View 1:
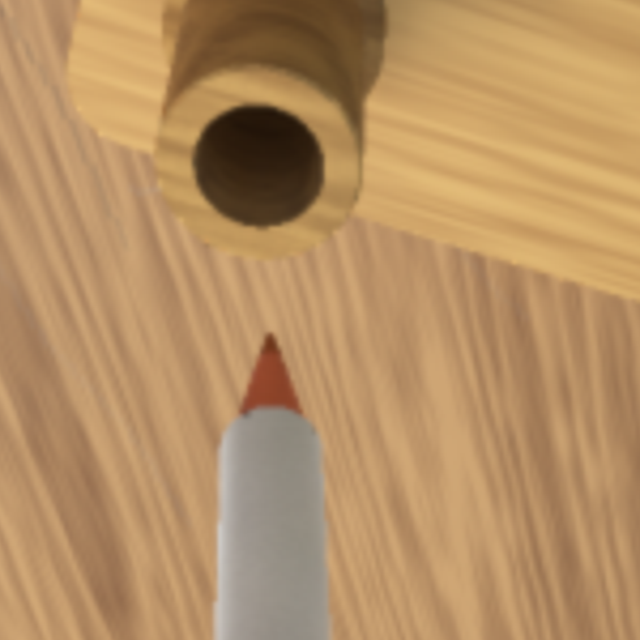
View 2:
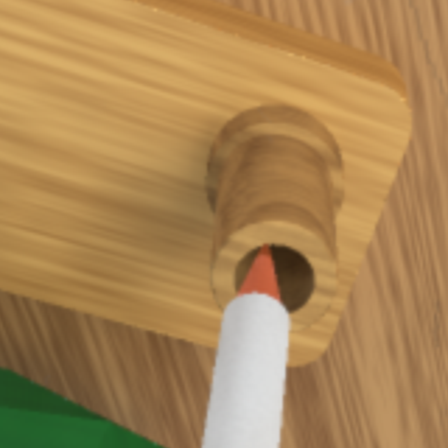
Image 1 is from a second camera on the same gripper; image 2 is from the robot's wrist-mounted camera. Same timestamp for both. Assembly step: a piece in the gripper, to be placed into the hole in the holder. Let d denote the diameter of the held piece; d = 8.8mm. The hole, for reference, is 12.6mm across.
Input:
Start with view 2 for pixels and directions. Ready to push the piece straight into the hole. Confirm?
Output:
Not yet. Tilt the piece's tail end 3° right, pivoting on its leading end. Shift the piece 1.4 mm right and 12.0 mm to the far side. Then push it straight in.

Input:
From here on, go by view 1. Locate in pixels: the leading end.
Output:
(270, 337)

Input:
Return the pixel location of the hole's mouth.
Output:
(259, 166)

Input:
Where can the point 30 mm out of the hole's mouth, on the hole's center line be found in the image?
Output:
(241, 319)

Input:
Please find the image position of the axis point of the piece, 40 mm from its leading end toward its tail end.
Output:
(272, 575)

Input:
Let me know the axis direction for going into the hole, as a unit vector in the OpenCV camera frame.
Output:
[-0.05, -0.63, 0.78]

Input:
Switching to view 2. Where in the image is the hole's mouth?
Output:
(274, 280)

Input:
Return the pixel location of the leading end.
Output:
(265, 245)

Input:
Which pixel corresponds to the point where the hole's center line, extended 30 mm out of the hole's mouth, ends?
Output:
(273, 388)

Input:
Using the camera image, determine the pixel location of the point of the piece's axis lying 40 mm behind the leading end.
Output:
(245, 406)

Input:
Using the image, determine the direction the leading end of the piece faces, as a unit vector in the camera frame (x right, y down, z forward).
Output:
[0.00, -0.64, 0.77]

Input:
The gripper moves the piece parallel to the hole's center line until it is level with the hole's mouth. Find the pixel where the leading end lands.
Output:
(266, 209)

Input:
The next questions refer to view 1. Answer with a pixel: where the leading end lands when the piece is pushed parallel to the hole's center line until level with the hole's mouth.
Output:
(275, 280)
